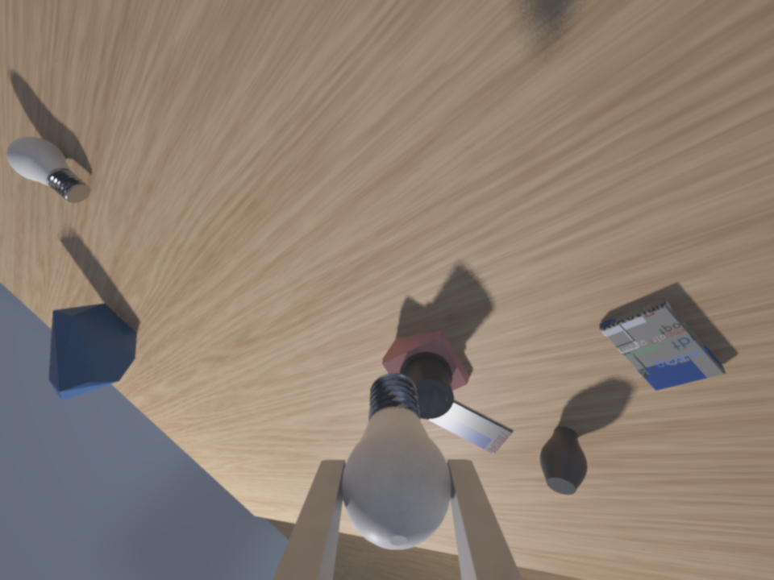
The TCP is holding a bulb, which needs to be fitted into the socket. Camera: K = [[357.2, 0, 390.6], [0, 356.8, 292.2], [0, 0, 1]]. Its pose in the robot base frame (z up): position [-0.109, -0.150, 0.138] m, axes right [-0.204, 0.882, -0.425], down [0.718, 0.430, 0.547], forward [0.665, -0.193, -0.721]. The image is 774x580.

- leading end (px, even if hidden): (393, 390)
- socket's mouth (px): (429, 400)
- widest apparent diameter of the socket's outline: 36 px
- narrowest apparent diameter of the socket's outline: 29 px
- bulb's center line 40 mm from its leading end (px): (397, 499)
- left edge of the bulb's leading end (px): (371, 391)
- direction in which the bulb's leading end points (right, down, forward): [-0.02, -0.46, 0.89]
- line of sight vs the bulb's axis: 43°
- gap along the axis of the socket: 37.8 mm
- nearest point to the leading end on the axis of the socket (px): (438, 462)
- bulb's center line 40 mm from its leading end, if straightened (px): (394, 488)
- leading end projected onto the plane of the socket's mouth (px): (392, 338)

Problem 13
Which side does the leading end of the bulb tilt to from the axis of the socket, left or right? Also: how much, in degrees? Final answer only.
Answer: 0°

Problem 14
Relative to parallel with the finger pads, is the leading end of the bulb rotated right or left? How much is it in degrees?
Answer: left, 1°

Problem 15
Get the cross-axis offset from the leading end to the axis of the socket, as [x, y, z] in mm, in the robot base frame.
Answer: [27.9, 27.1, 0.7]

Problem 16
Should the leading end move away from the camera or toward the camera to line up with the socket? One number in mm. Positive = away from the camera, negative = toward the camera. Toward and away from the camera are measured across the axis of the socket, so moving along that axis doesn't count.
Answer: 36.2

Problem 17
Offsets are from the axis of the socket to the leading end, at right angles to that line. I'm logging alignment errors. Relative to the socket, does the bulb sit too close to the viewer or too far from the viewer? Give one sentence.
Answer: It sits too close to the viewer.

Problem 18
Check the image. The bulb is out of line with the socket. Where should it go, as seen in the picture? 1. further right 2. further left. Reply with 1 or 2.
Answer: 1

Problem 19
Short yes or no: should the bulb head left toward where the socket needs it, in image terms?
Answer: No

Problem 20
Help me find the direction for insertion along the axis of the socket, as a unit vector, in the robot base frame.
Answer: [0.35, -0.34, -0.87]

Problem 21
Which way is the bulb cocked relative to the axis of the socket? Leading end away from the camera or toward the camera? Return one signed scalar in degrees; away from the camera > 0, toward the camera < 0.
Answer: -6

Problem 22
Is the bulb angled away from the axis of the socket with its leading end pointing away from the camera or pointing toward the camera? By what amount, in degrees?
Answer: toward, 6°

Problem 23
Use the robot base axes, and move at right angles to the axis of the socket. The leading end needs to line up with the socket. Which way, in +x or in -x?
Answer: +x

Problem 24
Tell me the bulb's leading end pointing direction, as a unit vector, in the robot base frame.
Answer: [0.26, -0.39, -0.88]
